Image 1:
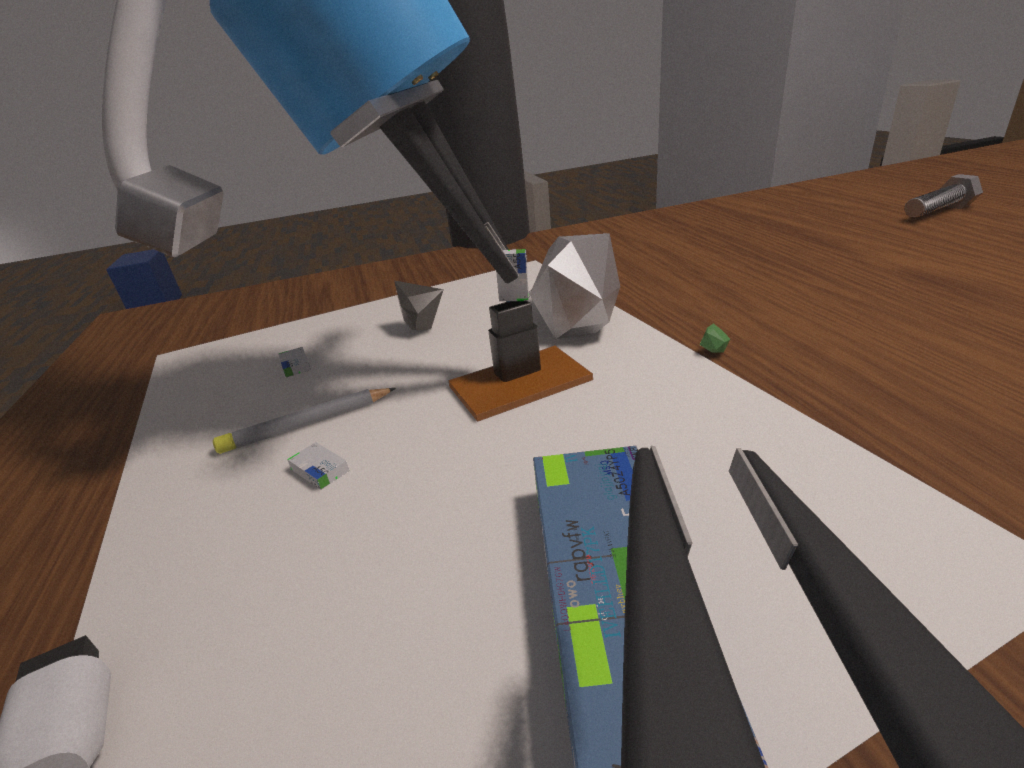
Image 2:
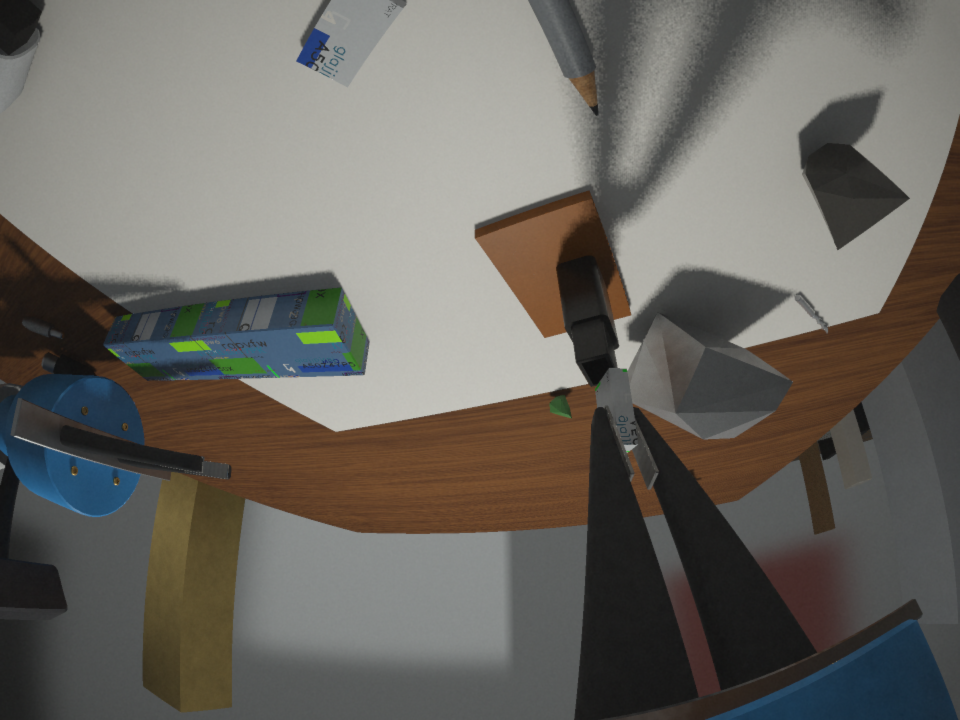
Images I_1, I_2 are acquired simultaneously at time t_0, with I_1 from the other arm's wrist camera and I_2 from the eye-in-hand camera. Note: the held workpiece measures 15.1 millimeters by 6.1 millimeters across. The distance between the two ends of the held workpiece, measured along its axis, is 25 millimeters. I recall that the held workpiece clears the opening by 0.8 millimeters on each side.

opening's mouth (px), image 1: (510, 304)
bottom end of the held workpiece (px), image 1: (514, 298)
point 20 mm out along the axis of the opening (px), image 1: (505, 267)
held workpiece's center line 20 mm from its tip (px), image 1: (511, 261)
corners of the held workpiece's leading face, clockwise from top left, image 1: (500, 297), (528, 295), (528, 300), (499, 301)
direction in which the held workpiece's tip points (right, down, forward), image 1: [0.08, 0.85, 0.52]
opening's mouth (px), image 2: (599, 372)
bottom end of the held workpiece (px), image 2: (610, 378)
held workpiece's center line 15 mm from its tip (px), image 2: (616, 421)
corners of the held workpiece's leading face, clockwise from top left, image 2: (608, 367), (626, 368), (611, 388), (594, 388)
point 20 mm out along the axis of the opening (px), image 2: (607, 430)
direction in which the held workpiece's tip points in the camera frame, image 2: [0.00, -0.88, 0.48]
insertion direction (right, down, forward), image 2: [0.00, -0.86, 0.51]
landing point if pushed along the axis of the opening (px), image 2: (609, 375)
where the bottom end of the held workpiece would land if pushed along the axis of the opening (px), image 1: (514, 301)
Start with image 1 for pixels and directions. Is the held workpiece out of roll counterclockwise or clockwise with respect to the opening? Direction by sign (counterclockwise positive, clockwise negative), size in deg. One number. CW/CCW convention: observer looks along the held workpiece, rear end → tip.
-30
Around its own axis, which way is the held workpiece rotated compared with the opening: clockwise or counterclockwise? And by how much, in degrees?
clockwise, 30°
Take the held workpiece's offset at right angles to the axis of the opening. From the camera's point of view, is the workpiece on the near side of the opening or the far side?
The far side.
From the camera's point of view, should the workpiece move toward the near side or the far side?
Toward the near side.
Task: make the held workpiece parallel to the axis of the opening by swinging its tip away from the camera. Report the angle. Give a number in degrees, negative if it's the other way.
-1
